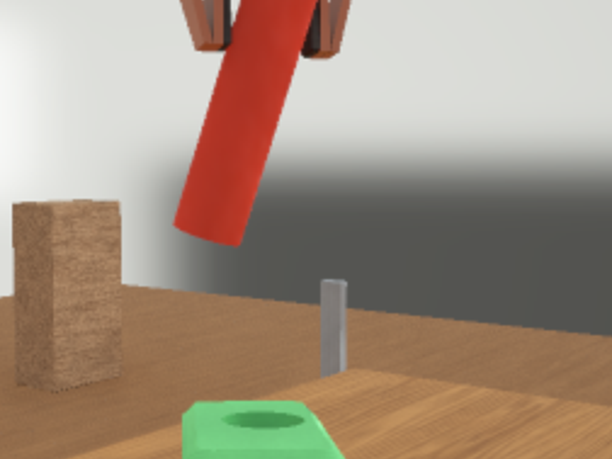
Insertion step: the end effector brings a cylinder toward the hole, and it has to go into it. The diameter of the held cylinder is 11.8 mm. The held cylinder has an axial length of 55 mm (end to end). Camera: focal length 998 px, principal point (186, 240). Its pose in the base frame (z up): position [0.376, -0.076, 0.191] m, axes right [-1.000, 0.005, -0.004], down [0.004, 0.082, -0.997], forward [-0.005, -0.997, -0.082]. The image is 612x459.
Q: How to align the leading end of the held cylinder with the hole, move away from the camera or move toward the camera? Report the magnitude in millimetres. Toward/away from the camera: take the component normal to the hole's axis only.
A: Toward, 3.6 mm
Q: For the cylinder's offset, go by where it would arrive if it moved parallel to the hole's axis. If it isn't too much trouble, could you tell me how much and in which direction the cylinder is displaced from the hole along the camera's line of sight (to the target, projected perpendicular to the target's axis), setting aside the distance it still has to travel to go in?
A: 3.6 mm away from the camera
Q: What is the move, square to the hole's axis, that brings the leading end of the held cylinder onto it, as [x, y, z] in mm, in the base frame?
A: [-9.1, 4.1, 0.2]
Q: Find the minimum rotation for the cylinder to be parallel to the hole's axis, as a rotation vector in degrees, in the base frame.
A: [9, 17, 1]
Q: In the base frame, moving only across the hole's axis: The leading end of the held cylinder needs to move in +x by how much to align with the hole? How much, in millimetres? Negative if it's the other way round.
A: -9.1
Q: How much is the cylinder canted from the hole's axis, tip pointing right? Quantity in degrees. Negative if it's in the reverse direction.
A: -17
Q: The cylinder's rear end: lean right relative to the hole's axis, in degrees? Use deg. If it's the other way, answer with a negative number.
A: 17
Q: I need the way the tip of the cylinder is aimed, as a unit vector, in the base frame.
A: [0.29, -0.09, -0.95]
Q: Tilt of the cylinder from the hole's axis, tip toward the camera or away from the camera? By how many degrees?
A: Away, 8°
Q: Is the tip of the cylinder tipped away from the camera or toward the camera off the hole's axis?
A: Away
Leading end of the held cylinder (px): (206, 234)
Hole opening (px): (263, 419)
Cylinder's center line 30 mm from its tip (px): (260, 59)
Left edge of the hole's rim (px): (221, 419)
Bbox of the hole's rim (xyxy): [221, 411, 304, 428]
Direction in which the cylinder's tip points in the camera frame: [-0.29, 0.94, 0.17]
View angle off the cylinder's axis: 81°
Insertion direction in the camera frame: [0.00, 1.00, 0.02]
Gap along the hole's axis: 30.4 mm
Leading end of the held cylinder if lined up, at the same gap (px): (262, 234)
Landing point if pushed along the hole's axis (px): (206, 415)
